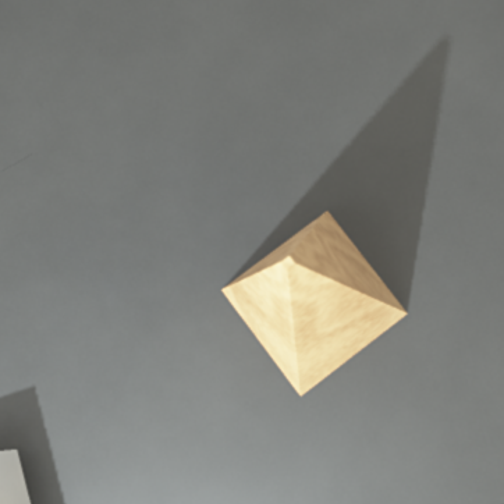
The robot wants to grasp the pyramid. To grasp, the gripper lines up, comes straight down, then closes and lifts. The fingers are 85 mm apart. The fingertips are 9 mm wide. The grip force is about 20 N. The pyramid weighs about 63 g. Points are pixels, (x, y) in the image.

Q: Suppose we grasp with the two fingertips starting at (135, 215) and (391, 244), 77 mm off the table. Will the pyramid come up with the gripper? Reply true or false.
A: false
